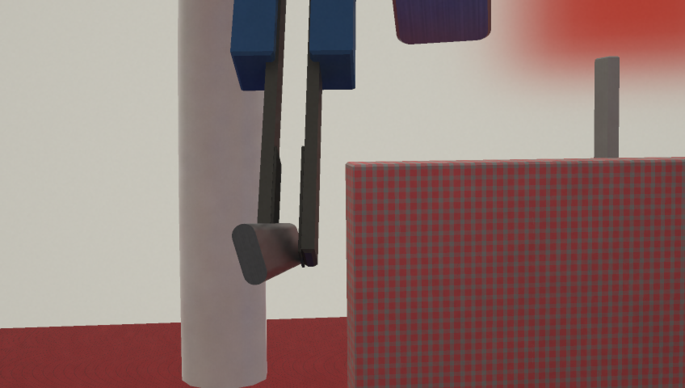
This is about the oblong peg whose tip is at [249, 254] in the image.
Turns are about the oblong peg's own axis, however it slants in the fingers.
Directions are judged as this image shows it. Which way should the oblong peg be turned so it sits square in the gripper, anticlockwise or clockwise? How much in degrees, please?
clockwise, 17°
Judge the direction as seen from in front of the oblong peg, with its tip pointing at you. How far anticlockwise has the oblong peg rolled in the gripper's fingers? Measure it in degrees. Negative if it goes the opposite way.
17
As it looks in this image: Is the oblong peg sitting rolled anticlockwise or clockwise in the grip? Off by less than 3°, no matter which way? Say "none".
anticlockwise
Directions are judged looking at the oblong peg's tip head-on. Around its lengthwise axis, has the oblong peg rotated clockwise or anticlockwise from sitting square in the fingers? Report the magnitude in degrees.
anticlockwise, 17°
